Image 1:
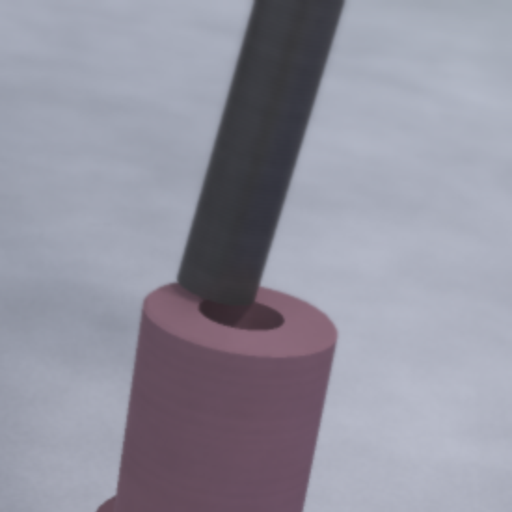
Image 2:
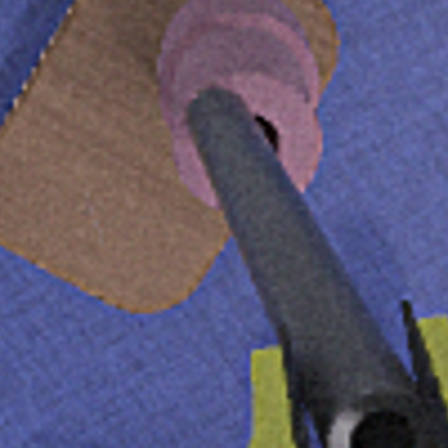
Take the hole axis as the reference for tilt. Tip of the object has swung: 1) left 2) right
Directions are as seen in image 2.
1

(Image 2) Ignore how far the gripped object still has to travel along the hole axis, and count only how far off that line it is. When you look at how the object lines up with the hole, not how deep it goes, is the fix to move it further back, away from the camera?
Yes

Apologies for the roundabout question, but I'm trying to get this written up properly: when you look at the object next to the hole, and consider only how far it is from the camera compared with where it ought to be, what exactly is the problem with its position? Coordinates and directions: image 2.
It's too close to the camera

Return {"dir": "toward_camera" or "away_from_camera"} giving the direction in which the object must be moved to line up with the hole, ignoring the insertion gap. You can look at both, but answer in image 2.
{"dir": "away_from_camera"}

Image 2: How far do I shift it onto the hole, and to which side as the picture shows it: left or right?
3.2 mm to the right

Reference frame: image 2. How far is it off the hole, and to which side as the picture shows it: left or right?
3.2 mm to the left

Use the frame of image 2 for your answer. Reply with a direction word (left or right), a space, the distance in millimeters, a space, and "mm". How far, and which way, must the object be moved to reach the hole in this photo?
right 3.2 mm
